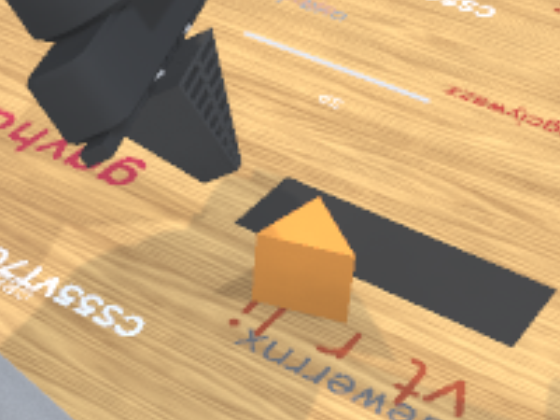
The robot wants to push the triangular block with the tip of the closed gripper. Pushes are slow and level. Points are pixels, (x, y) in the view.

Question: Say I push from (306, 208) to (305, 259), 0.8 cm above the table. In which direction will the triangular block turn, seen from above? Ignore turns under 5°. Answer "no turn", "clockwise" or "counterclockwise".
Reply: clockwise
